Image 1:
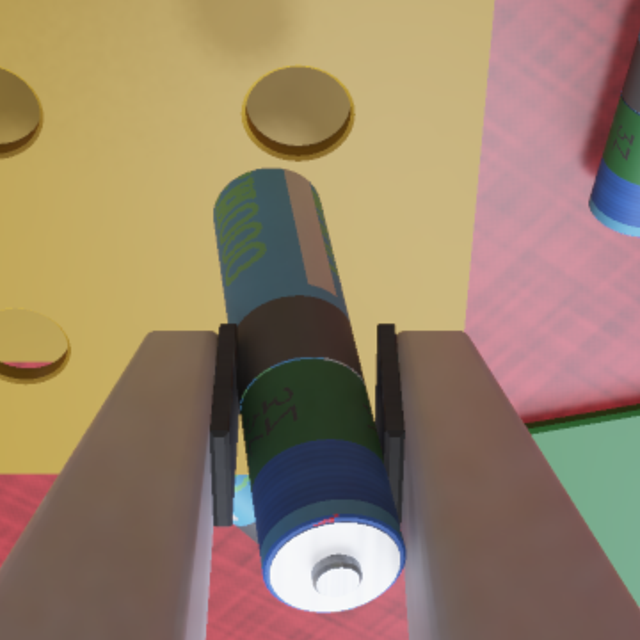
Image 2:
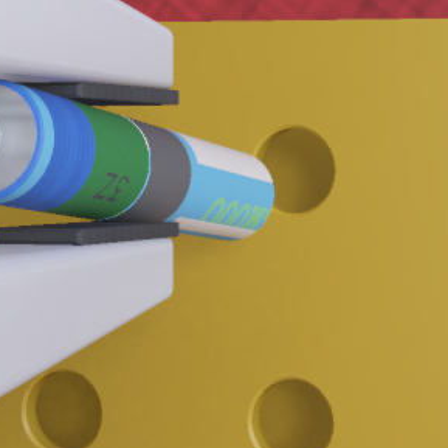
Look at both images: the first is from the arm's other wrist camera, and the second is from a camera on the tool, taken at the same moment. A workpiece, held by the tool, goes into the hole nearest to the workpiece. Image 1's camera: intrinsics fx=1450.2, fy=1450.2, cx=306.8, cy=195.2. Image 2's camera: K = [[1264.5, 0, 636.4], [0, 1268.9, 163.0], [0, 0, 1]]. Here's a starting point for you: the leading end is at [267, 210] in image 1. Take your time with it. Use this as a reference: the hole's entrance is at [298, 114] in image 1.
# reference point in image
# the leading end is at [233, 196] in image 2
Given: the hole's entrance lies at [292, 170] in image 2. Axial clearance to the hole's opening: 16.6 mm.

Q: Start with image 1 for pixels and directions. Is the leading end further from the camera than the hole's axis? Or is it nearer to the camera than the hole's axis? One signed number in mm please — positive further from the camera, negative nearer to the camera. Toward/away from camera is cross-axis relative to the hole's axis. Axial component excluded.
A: +0.5

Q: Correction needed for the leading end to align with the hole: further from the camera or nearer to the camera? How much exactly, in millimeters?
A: 0.5 mm nearer

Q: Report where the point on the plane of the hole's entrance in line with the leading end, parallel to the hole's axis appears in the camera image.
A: [270, 117]

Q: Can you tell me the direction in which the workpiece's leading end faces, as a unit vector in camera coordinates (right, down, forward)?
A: [-0.13, -0.58, 0.81]

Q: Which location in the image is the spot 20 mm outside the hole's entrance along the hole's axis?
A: [297, 228]

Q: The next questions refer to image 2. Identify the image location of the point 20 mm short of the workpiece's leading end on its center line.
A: [140, 175]

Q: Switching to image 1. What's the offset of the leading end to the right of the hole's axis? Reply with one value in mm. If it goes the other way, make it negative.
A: -2.9

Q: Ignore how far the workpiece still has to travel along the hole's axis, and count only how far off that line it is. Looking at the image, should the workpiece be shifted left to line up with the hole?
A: No

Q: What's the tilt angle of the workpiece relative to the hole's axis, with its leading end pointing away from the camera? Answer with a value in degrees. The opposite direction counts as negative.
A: 0

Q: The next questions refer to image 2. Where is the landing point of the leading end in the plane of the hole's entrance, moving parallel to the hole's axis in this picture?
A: [294, 193]

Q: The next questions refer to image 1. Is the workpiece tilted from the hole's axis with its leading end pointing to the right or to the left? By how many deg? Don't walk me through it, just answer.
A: 8° left

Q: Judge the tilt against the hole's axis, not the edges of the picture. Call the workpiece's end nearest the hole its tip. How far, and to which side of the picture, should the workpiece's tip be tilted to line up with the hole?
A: 8° to the right
